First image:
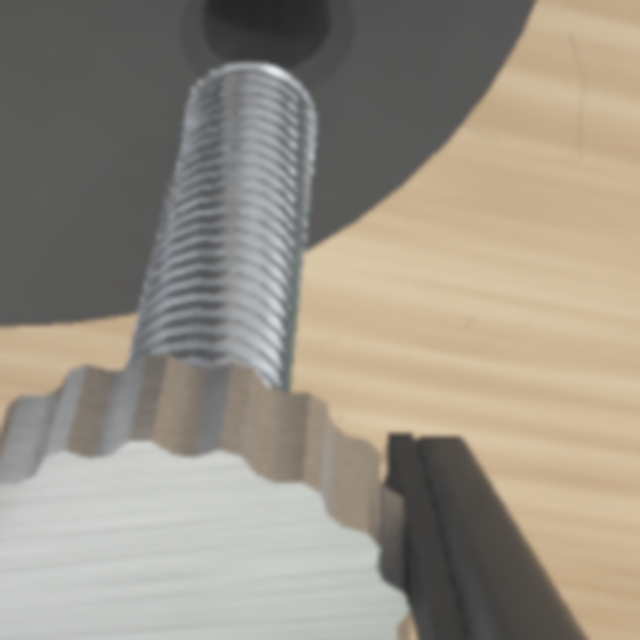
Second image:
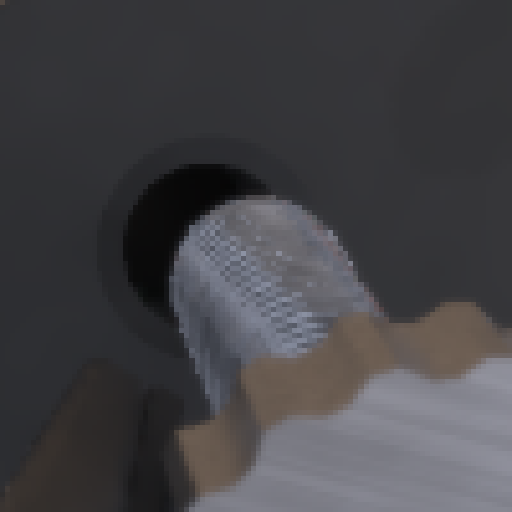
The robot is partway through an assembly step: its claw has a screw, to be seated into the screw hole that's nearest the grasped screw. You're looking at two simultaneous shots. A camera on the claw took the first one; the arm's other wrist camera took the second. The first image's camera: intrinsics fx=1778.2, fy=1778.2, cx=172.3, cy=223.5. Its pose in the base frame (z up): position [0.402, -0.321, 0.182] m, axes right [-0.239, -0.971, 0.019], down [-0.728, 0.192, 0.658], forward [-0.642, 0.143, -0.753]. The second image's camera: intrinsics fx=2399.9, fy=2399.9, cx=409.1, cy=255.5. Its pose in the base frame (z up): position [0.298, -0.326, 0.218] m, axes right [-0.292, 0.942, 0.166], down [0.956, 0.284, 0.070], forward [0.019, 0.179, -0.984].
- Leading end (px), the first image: (250, 118)
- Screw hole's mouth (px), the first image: (267, 32)
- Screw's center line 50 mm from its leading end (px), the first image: (190, 488)
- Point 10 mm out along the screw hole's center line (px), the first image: (274, 96)
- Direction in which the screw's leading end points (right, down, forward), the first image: [0.12, -0.53, 0.84]
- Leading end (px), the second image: (256, 277)
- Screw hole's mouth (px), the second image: (210, 249)
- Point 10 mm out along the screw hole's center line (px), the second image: (222, 259)
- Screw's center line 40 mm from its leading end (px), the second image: (364, 487)
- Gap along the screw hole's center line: 13.0 mm
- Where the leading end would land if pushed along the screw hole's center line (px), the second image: (237, 263)
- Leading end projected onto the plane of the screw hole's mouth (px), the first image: (243, 33)

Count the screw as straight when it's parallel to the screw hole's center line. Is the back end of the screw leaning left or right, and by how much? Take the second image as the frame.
Right, 2°

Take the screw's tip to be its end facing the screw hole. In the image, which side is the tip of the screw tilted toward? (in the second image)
Left

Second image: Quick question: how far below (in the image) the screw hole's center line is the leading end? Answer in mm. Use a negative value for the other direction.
1.0

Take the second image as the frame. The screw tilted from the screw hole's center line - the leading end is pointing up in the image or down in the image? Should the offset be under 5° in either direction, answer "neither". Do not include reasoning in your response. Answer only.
Up

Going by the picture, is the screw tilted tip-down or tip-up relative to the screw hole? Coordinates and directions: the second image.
tip-up

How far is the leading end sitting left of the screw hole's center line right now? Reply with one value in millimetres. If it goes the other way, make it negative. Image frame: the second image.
-2.0

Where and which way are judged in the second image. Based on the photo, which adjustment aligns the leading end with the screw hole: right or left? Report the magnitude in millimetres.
Left, 2.0 mm
